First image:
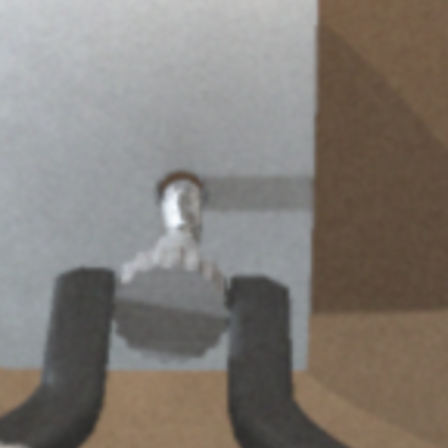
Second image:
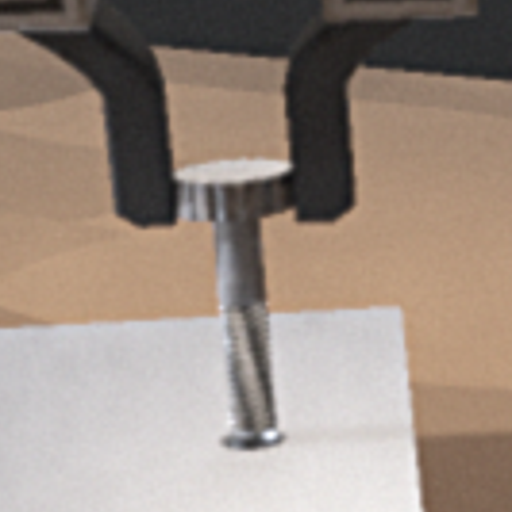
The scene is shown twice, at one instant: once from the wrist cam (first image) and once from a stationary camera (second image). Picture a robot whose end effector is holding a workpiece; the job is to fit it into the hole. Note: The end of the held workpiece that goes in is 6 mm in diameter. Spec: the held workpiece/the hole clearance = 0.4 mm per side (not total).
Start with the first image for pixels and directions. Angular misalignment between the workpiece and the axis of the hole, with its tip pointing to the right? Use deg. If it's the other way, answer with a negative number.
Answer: +1
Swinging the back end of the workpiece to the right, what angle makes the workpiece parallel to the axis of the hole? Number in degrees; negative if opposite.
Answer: +1
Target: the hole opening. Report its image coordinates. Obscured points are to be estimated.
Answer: (181, 194)
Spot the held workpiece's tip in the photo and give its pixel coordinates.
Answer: (183, 197)
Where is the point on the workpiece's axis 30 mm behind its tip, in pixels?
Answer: (171, 307)
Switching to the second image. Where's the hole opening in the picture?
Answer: (252, 439)
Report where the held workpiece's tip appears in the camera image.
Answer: (254, 429)
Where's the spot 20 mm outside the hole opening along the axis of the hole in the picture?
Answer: (240, 279)
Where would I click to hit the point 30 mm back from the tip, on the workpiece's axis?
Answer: (233, 186)
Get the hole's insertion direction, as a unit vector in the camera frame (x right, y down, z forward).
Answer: [0.08, 0.99, 0.15]
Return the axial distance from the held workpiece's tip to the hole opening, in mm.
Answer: 1 mm
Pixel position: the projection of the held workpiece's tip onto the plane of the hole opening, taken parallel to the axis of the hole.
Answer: (254, 439)
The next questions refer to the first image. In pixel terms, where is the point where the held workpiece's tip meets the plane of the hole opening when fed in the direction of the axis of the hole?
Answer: (183, 193)
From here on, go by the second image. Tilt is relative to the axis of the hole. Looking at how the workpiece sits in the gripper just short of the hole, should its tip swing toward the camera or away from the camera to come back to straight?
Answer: Its tip should swing 3° away from the camera.
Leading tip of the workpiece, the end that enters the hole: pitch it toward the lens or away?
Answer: Away
